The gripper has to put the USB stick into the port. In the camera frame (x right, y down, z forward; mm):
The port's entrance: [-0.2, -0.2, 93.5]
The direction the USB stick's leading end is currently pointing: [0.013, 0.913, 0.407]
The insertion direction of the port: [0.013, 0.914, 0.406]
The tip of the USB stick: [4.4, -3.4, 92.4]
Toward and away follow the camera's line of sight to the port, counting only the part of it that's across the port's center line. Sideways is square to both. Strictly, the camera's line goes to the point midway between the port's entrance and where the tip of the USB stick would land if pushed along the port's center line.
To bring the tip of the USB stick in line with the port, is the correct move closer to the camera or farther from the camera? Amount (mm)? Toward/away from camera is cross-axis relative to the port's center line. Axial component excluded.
0.4 mm closer

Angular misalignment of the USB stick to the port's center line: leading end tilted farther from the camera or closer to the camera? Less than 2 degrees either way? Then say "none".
none

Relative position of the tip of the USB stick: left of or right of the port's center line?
right
